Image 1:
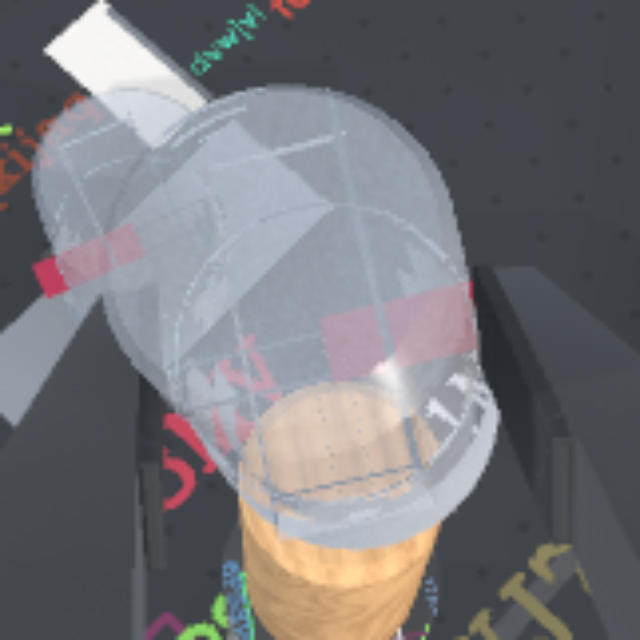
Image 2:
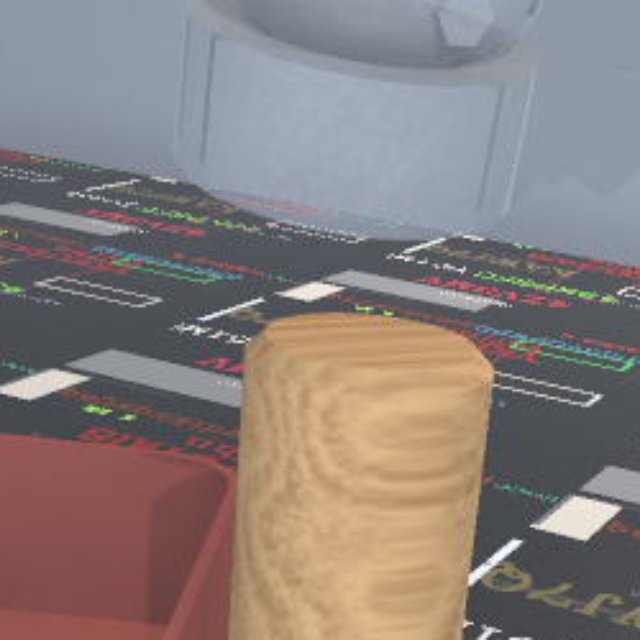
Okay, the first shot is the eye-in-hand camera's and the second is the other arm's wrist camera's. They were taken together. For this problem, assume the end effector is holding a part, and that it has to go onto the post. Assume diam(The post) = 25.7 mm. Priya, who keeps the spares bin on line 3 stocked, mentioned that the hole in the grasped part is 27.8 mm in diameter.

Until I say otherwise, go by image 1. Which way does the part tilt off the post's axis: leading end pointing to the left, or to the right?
right
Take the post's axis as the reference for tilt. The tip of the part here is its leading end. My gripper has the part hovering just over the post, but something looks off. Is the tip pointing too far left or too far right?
Too far right.
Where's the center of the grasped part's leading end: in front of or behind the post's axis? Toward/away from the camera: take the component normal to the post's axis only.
behind
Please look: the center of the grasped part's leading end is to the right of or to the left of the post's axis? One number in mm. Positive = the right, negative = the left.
0.2
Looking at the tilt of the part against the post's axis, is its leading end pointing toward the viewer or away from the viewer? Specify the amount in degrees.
away, 2°
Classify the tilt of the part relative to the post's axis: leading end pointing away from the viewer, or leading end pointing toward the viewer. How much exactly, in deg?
away, 2°
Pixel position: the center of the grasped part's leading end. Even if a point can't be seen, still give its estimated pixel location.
[353, 406]
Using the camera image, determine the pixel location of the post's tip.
[342, 477]
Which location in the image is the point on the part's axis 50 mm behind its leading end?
[277, 254]
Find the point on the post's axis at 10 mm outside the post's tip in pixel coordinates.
[345, 455]
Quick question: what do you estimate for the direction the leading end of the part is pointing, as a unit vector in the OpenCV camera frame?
[0.23, 0.41, 0.88]
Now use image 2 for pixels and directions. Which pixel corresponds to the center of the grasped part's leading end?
[342, 176]
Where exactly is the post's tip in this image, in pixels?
[371, 339]
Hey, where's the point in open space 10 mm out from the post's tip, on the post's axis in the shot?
[380, 241]
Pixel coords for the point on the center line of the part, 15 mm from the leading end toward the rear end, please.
[365, 18]
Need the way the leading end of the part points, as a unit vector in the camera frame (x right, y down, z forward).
[-0.17, 0.82, 0.55]
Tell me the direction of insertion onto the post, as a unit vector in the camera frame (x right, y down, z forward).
[-0.10, 0.91, 0.41]
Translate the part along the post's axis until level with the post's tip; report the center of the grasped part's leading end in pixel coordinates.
[330, 337]
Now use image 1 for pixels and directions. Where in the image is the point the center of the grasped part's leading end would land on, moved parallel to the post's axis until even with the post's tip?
[348, 444]
